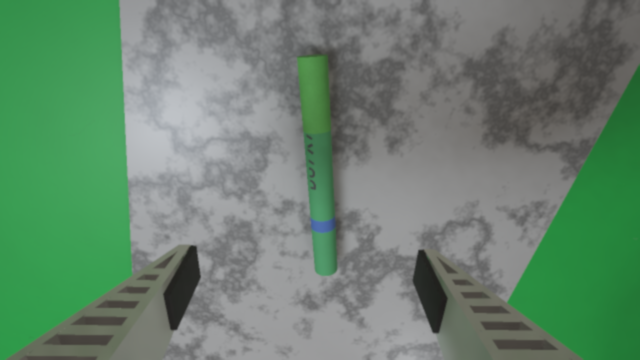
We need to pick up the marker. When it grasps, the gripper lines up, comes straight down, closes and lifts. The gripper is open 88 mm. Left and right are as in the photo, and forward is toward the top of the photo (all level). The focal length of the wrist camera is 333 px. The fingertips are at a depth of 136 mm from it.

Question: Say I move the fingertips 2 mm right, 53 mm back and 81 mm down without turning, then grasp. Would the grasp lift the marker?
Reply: Yes
